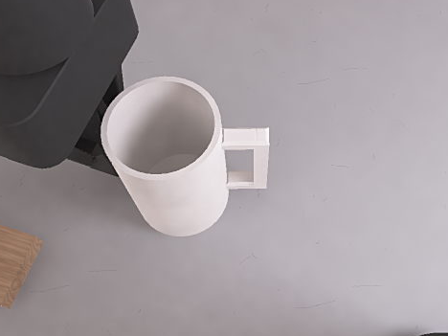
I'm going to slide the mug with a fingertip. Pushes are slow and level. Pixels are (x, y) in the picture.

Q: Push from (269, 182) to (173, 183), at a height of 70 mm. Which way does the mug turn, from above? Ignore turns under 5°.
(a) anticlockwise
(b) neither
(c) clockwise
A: c

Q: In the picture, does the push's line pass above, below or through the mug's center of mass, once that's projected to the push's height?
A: Below it

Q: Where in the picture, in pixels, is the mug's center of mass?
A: (184, 167)
